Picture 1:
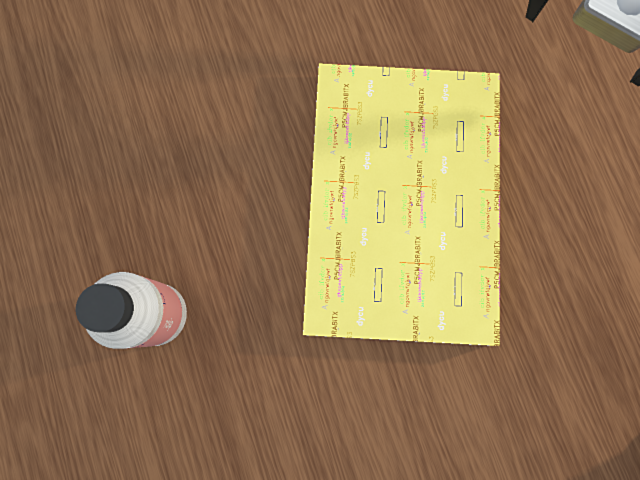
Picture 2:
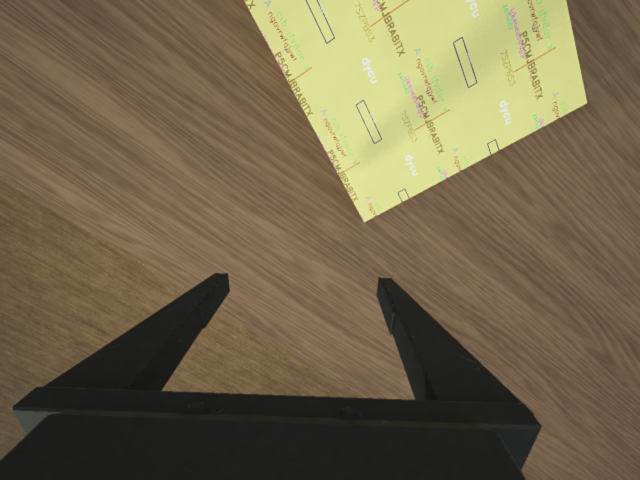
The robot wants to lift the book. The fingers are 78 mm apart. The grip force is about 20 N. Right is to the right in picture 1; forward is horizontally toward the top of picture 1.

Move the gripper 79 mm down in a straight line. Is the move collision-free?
No
